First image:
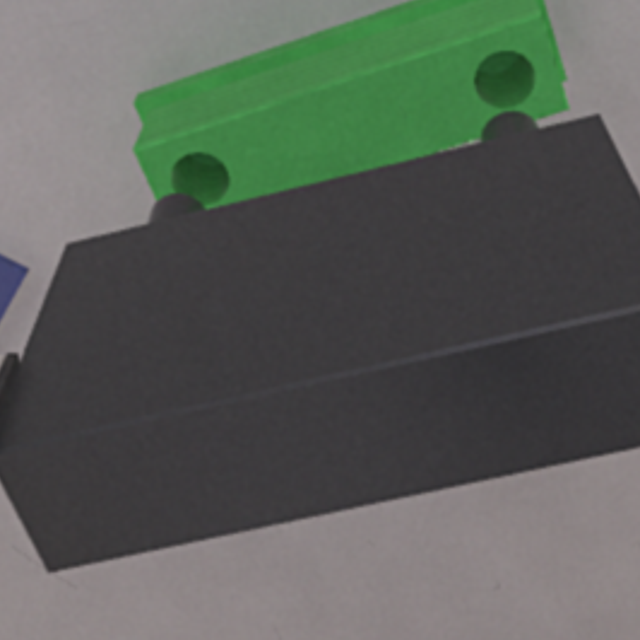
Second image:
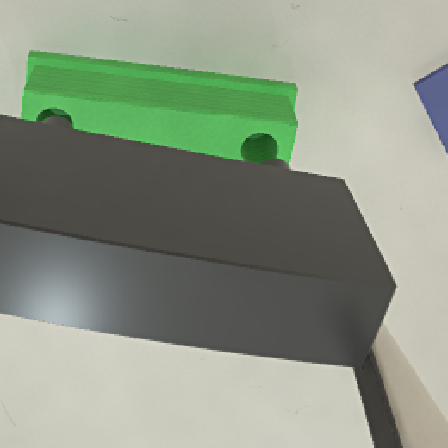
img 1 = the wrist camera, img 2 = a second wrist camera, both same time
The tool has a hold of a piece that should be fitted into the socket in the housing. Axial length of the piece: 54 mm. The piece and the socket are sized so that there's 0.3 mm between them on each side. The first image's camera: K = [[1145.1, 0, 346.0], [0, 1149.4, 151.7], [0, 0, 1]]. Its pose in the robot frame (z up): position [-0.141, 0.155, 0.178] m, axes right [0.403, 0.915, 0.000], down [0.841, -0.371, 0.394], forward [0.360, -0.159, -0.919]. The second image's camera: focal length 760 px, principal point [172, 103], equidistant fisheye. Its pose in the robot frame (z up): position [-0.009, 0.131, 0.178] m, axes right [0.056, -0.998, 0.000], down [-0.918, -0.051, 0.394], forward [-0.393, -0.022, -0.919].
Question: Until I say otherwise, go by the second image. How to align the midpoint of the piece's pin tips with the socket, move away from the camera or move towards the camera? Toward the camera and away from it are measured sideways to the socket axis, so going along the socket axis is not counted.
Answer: Away
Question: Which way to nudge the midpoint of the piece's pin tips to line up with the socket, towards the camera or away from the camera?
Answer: Away
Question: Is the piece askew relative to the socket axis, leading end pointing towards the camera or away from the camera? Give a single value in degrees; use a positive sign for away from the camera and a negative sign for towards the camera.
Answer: 3
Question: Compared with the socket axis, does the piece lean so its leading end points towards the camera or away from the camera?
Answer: Away
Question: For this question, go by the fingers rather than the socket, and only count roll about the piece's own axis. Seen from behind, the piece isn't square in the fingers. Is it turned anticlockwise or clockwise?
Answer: anticlockwise
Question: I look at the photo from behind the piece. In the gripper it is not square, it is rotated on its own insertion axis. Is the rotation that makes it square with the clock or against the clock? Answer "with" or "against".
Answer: with
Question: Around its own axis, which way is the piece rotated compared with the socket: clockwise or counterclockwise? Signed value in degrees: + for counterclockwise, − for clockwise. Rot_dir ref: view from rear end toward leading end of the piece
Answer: -4
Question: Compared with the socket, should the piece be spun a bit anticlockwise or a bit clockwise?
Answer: anticlockwise
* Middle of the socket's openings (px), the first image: [349, 130]
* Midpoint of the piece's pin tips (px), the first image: [342, 177]
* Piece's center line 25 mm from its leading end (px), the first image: [344, 276]
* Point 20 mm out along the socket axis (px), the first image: [350, 188]
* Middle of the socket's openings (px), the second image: [157, 138]
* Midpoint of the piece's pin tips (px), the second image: [166, 154]
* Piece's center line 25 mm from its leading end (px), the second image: [167, 208]
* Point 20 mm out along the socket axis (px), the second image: [155, 181]
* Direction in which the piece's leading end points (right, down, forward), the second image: [-0.02, -0.34, 0.94]
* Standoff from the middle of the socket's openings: 11 mm
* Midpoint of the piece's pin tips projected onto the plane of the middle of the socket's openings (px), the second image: [166, 131]
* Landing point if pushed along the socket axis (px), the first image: [342, 145]
